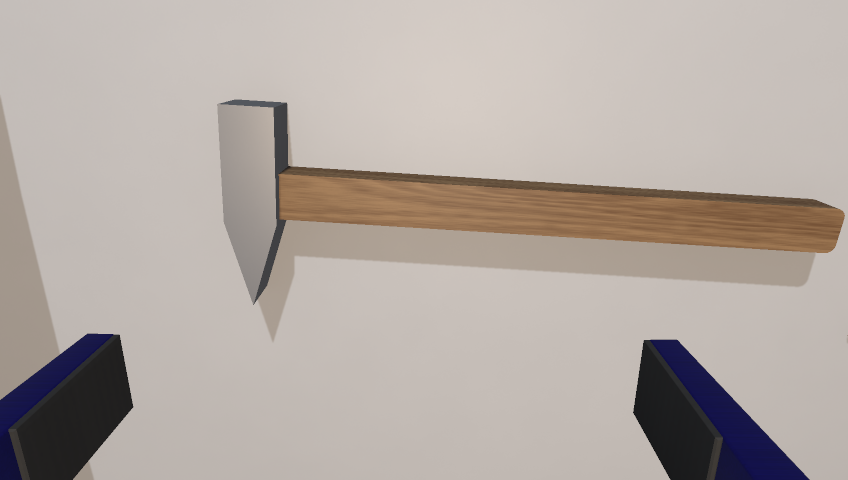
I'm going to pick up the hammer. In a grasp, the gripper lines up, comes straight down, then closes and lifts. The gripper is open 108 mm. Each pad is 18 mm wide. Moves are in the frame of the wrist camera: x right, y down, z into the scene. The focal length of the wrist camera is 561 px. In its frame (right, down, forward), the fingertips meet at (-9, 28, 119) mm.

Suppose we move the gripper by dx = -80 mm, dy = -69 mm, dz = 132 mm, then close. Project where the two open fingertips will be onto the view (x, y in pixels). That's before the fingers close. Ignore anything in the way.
(105, 147) and (346, 149)

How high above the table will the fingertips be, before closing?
14 mm

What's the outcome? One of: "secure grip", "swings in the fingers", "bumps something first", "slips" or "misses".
secure grip

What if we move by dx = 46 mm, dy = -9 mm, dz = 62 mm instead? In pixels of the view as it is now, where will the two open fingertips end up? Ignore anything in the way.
(371, 299) and (707, 303)

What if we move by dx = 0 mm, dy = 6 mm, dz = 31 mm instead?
(188, 366) and (593, 371)
